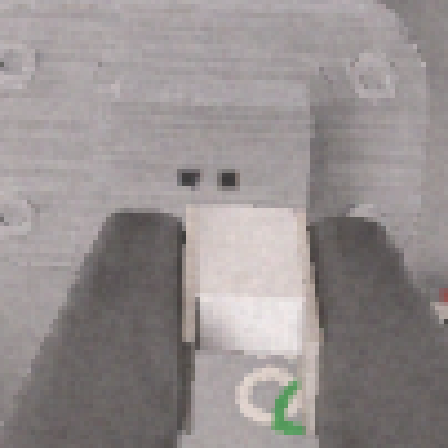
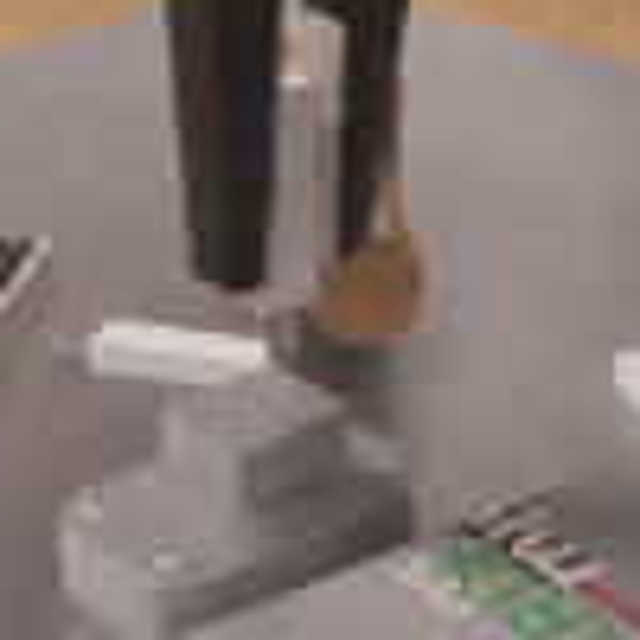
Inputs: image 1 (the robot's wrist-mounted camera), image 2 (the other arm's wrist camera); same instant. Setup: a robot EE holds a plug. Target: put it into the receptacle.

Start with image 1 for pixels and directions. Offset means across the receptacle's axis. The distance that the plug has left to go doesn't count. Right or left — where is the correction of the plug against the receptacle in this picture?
Left
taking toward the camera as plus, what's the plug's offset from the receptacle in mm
-1.1 mm
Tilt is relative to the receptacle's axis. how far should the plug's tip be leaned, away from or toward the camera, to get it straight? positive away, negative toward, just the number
-4°
